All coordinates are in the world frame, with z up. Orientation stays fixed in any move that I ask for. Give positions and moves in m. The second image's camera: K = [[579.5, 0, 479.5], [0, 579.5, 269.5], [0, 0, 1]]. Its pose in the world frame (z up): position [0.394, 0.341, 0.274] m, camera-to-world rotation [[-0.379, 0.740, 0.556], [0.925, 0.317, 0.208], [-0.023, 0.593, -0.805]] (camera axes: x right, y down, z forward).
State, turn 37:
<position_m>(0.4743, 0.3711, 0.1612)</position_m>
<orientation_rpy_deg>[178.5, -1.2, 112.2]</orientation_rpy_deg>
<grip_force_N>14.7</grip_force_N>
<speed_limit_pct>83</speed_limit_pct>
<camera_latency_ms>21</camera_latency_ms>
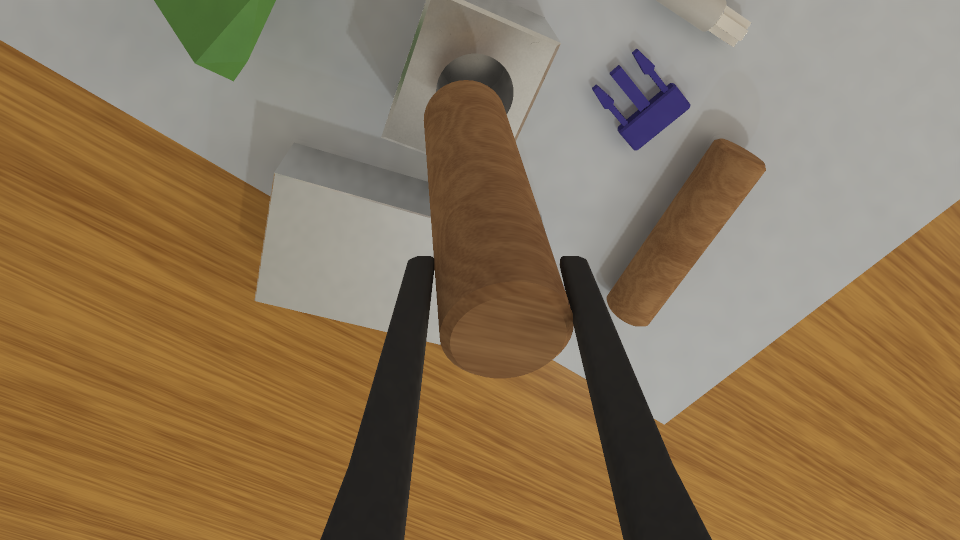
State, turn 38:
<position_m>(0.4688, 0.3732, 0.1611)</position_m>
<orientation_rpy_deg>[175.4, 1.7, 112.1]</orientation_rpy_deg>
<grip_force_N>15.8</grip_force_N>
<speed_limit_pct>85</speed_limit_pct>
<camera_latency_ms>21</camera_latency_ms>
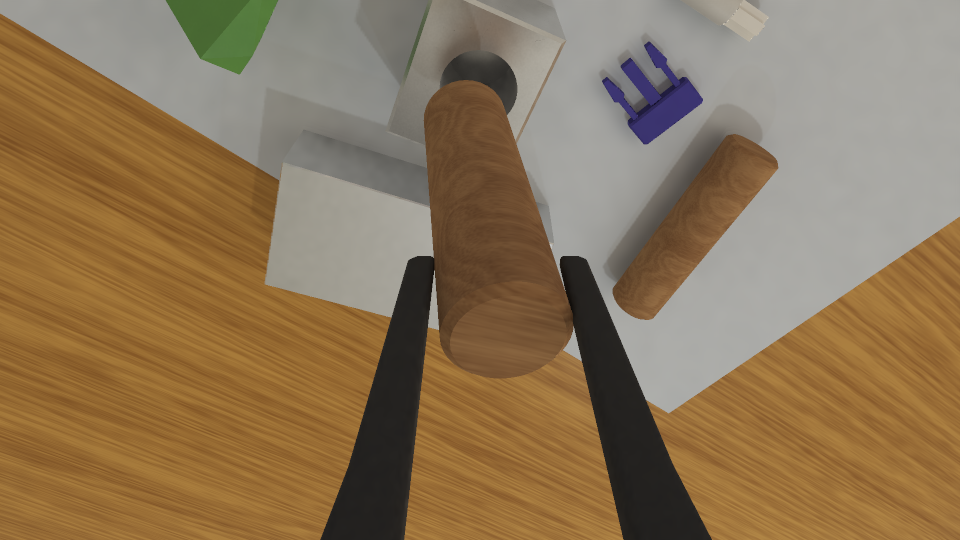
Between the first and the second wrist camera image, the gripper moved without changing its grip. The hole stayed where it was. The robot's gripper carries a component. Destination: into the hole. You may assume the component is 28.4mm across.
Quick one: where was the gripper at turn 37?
(0.4743, 0.3711, 0.1612)
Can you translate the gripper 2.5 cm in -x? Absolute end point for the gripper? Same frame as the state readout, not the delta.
(0.4438, 0.3732, 0.1611)
